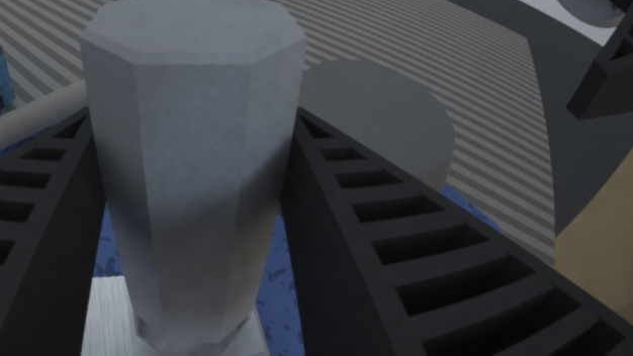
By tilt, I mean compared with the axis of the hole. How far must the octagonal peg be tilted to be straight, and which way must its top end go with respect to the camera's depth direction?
8.1 degrees, top end toward the camera

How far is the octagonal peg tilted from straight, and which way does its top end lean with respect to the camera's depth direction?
8.1 degrees, top end away from the camera

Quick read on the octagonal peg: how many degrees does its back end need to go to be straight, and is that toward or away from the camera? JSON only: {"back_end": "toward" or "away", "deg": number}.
{"back_end": "toward", "deg": 8.1}

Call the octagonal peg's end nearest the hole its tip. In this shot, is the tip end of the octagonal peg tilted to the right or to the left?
It's tilted to the right.

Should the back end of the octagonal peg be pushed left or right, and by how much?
Right, 3.0°

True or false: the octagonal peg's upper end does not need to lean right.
false
